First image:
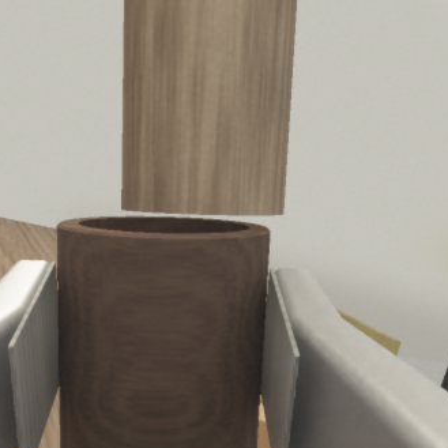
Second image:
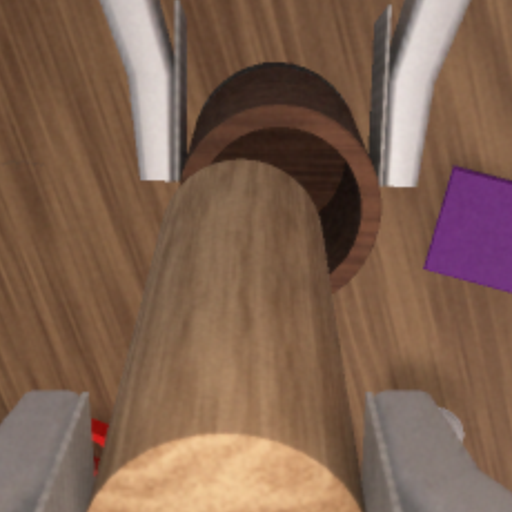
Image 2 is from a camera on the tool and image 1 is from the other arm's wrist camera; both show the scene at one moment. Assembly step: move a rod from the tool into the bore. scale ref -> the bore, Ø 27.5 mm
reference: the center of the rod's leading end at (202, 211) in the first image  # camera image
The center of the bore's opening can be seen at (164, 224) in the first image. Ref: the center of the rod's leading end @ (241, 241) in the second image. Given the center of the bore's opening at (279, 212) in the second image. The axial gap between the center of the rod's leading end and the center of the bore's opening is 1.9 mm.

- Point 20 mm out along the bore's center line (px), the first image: (167, 93)
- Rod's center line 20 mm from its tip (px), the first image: (206, 85)
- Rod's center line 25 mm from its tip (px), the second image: (238, 295)
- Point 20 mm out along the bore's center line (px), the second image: (281, 247)
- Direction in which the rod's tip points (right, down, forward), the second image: [0.00, -0.51, 0.86]
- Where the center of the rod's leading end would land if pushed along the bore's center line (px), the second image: (241, 238)
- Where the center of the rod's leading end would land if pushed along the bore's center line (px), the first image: (201, 223)

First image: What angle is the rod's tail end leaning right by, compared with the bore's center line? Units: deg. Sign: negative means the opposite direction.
0

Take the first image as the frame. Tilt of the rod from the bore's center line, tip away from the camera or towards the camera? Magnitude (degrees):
2° towards

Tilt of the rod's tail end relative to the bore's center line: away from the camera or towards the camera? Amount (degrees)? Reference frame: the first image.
2° away

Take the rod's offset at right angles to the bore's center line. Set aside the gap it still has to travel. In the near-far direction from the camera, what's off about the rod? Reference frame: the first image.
It's too far from the camera.

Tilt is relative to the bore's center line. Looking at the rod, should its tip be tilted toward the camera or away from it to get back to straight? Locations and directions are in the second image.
away

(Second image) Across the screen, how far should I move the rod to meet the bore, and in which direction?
6 mm to the right

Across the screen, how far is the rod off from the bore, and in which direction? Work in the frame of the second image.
6 mm to the left
